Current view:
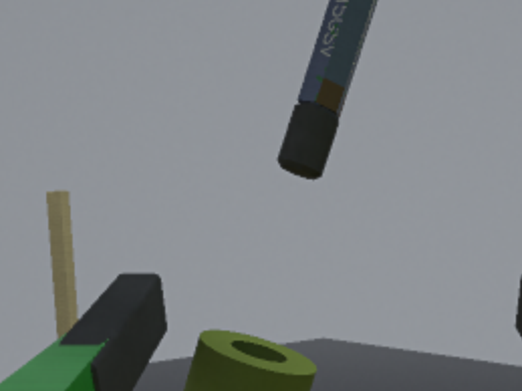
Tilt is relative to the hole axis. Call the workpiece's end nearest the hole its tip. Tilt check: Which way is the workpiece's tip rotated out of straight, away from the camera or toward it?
The tip is rotated 8.9° toward the camera.

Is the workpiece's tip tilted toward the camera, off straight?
Yes.

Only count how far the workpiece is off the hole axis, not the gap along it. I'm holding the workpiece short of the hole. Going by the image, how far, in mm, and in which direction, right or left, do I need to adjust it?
3 mm, right

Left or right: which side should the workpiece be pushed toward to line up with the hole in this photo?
right

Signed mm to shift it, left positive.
-3 mm
